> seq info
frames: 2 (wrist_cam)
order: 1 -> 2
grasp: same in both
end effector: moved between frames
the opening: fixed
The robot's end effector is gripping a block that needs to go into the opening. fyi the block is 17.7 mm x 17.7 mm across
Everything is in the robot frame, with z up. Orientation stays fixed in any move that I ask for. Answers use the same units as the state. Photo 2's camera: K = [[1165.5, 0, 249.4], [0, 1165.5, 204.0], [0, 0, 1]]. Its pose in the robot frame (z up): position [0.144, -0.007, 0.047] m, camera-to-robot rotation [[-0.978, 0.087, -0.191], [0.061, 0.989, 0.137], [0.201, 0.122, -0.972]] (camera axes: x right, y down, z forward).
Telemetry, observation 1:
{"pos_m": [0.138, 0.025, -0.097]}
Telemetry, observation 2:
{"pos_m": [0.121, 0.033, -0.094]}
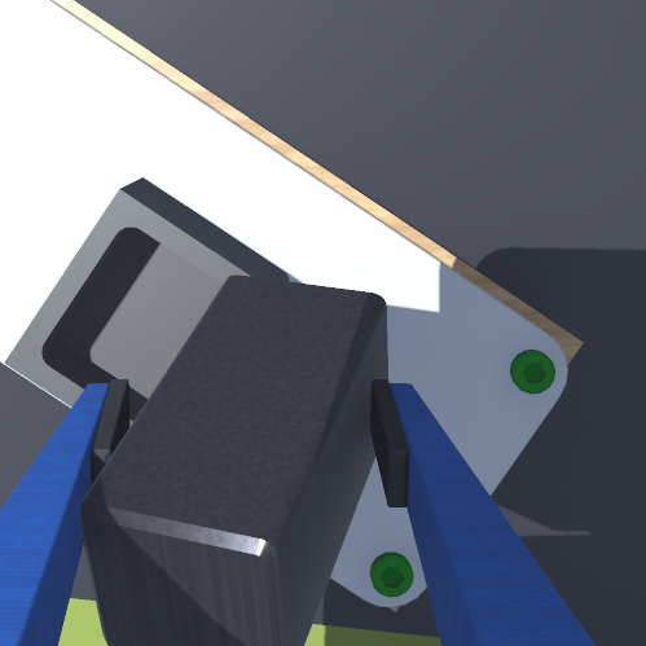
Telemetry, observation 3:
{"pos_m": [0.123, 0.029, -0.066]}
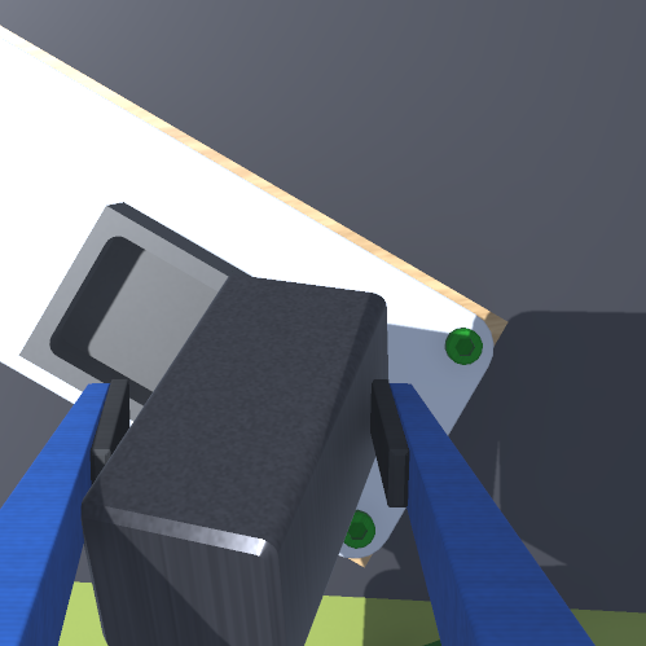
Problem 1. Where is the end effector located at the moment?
[0.123, 0.029, -0.066]
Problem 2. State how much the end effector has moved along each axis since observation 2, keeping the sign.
[0.002, -0.004, 0.028]
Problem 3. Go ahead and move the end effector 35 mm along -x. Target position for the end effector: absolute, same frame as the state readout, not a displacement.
[0.088, 0.029, -0.066]
